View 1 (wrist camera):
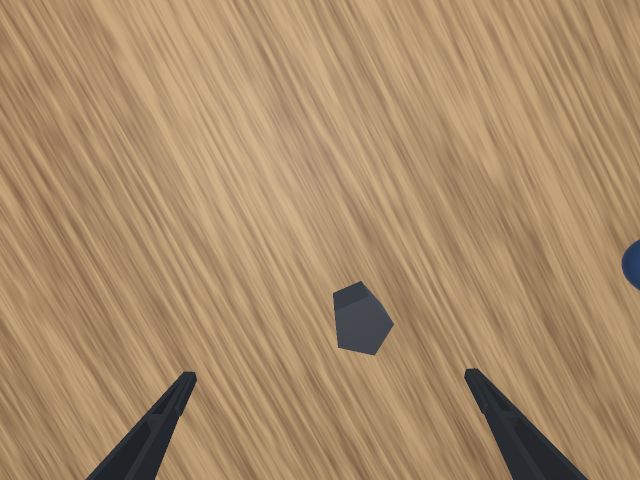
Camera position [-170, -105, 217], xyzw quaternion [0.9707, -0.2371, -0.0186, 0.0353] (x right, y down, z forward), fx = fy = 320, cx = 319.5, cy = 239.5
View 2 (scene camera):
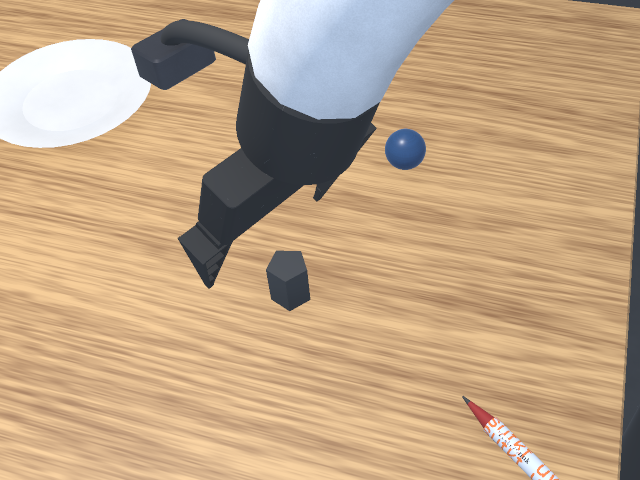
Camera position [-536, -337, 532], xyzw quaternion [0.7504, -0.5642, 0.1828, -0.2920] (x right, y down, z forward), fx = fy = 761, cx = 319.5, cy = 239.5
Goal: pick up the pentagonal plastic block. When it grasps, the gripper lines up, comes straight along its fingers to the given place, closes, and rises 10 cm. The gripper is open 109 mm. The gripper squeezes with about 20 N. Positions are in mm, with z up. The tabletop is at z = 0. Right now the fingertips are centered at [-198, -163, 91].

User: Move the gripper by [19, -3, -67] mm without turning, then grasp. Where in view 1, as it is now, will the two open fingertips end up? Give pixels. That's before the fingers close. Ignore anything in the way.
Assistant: [269, 312] and [448, 309]

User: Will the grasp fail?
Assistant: No

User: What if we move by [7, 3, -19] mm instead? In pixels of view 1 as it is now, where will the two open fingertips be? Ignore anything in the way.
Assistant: [222, 344] and [457, 341]

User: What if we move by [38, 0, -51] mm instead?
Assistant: [291, 300] and [488, 297]

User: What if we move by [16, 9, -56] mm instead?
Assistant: [251, 301] and [441, 298]

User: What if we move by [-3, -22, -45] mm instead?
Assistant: [244, 371] and [441, 368]

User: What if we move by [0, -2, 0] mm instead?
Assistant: [197, 379] and [465, 376]

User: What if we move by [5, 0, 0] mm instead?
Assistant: [206, 370] and [474, 367]
